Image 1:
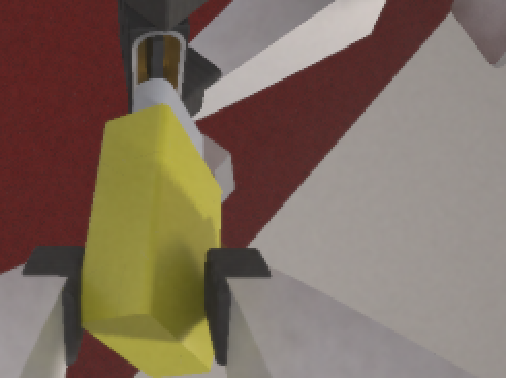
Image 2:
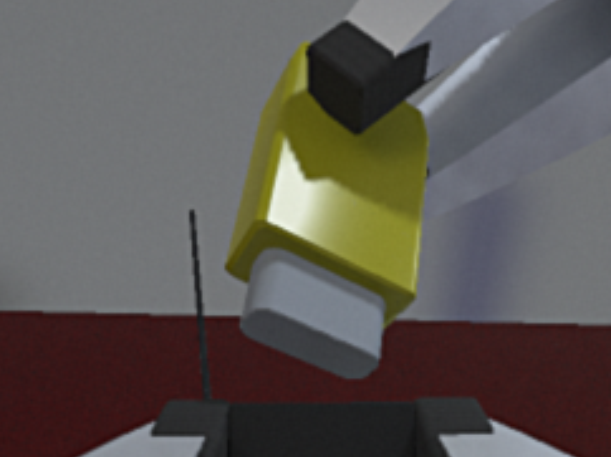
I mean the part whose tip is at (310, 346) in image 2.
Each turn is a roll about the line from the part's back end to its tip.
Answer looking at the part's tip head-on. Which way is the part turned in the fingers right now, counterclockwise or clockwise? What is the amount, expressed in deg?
clockwise, 28.2°
